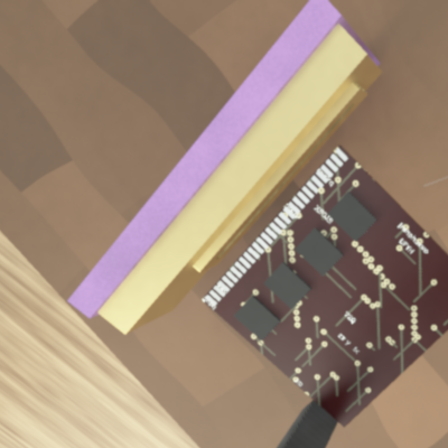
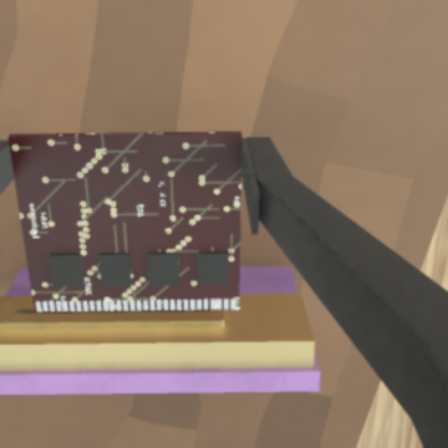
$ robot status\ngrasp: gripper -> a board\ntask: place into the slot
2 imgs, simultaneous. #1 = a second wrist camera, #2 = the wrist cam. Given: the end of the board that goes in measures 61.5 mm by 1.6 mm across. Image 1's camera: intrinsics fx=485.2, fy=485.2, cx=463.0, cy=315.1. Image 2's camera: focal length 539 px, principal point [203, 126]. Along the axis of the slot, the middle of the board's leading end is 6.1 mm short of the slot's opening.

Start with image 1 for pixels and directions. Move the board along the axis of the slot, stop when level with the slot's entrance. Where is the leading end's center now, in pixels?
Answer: [251, 209]

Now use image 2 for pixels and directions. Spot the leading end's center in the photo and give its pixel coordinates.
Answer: [137, 309]

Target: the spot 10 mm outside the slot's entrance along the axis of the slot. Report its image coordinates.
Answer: [110, 283]

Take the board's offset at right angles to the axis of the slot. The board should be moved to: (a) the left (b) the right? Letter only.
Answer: a

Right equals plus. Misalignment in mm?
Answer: 7.7 mm

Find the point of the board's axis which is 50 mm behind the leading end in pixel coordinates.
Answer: [126, 157]

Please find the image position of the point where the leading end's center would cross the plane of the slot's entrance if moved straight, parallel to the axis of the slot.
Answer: [138, 326]

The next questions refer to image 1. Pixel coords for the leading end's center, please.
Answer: [268, 225]

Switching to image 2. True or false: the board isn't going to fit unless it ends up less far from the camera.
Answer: False

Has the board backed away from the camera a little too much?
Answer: No

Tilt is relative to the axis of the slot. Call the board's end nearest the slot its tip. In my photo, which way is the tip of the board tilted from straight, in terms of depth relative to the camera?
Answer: Away from the camera

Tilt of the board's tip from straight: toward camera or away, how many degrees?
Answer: Away, 3.4°

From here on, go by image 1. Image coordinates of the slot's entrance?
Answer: [282, 184]

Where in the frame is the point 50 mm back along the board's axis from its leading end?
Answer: [395, 346]

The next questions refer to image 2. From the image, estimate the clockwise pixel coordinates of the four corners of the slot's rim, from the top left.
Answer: [16, 309], [208, 307], [208, 311], [14, 313]

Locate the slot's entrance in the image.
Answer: [112, 310]
